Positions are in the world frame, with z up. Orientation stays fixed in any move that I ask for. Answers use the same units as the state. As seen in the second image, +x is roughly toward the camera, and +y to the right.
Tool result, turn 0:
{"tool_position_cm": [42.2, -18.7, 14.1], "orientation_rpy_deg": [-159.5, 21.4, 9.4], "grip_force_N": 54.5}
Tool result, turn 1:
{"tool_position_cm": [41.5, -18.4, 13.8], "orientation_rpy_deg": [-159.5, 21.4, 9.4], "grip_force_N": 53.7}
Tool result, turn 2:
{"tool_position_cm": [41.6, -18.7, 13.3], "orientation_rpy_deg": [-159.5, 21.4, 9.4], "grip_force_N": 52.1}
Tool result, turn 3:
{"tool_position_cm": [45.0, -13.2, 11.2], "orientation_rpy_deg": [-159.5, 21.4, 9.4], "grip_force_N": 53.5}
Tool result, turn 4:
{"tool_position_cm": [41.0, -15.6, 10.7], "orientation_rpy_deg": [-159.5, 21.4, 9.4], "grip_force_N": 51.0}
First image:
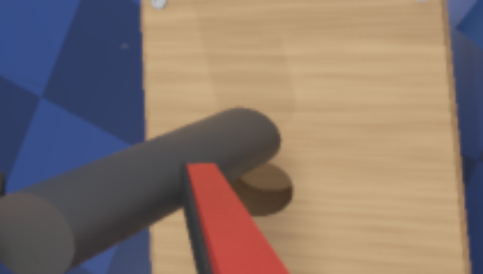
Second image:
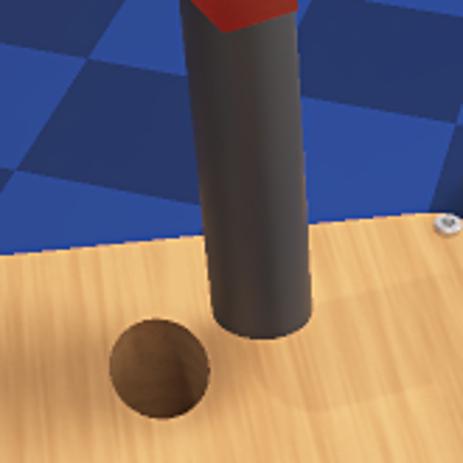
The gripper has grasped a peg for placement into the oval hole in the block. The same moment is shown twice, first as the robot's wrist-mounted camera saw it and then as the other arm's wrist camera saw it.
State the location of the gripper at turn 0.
[42.2, -18.7, 14.1]

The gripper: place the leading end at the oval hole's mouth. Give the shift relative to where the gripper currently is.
[0.2, -1.4, -0.9]

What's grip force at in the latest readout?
51.0 N

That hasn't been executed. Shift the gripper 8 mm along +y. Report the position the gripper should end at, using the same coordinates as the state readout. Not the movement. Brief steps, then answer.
Now at [41.0, -15.6, 10.7]
Move by [0.0, 0.8, 0.0]
x: 41.0 + 0.0 = 41.0
y: -15.6 + 0.8 = -14.8
z: 10.7 + 0.0 = 10.7
=> [41.0, -14.8, 10.7]
